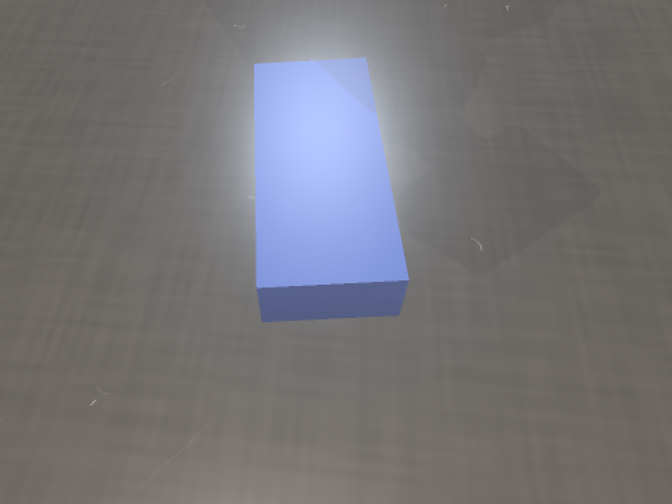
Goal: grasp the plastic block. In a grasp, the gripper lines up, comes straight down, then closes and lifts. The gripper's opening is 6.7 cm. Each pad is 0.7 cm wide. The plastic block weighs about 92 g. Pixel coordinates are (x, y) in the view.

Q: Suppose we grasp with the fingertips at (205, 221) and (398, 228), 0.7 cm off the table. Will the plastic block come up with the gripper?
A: Yes.
